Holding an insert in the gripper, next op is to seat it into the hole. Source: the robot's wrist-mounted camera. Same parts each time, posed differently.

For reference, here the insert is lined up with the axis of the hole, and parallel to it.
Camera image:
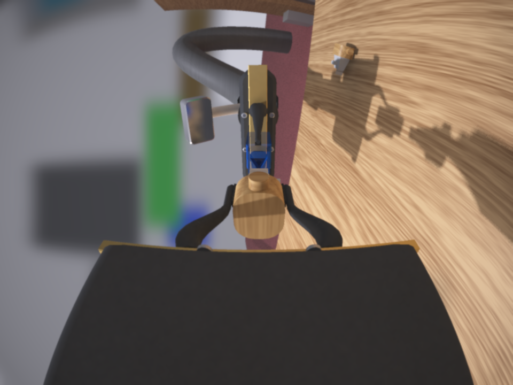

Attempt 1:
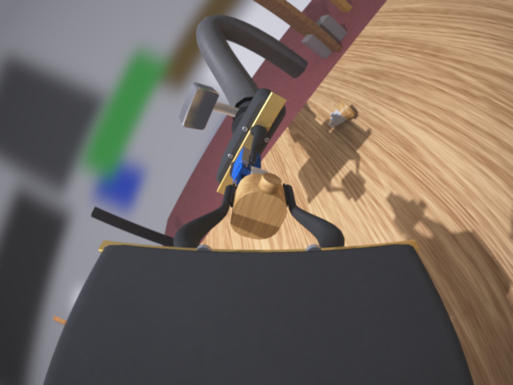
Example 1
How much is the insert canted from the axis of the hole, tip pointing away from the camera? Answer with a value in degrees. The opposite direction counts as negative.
0

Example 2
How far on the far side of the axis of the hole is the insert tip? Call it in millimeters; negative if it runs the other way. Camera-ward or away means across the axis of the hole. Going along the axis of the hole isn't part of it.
-22.9

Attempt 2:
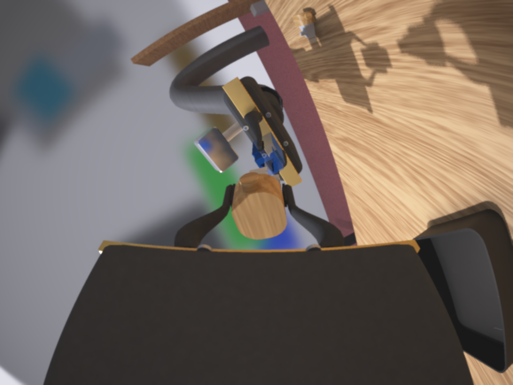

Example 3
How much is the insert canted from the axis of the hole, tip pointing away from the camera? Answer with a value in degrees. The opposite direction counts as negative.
0

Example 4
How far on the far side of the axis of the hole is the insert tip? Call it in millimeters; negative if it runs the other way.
-5.9

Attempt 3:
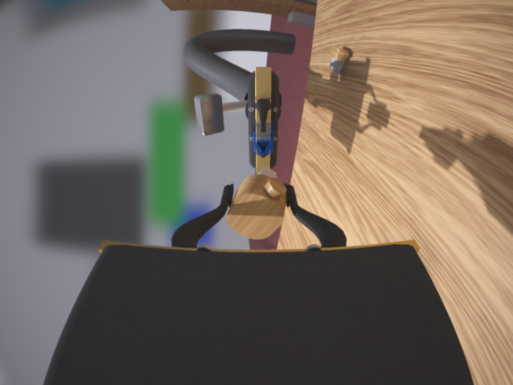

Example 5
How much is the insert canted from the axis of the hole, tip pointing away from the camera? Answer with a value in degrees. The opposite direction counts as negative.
-2

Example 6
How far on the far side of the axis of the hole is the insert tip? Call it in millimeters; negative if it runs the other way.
-3.6

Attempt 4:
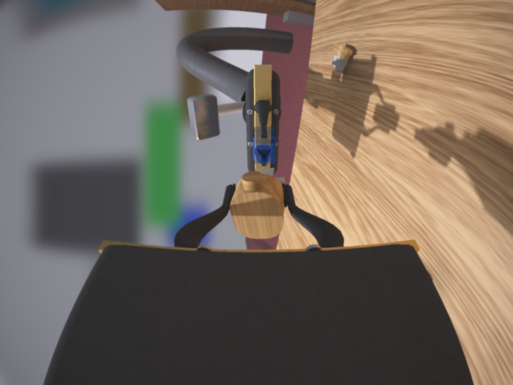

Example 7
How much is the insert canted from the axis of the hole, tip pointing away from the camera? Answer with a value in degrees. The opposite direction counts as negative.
+1

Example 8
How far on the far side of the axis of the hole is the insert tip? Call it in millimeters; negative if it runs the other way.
-0.1

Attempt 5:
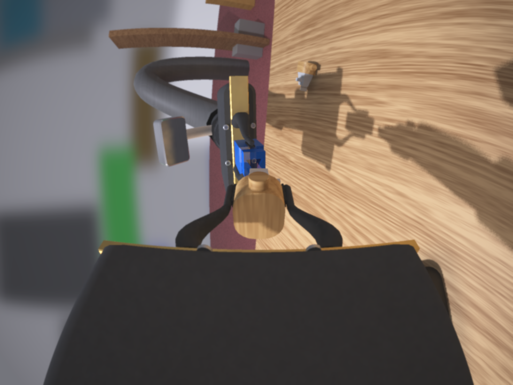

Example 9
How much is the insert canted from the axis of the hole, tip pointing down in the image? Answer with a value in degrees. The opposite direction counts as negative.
-10

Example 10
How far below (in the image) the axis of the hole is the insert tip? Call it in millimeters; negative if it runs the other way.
+2.2

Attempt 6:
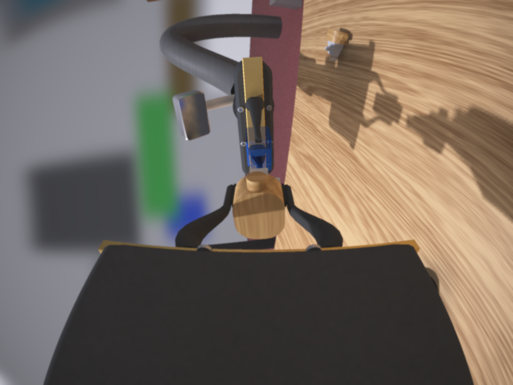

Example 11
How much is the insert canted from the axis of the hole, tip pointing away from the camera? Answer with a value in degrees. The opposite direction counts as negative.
+4

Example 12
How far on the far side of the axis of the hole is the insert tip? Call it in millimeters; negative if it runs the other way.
+1.5

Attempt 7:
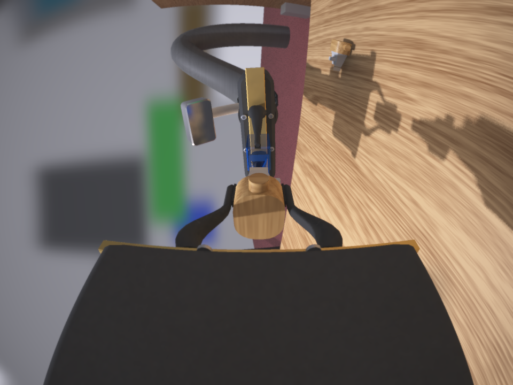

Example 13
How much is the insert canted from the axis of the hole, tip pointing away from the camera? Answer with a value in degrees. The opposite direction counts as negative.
0

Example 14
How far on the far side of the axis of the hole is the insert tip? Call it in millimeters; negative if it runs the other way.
-5.7
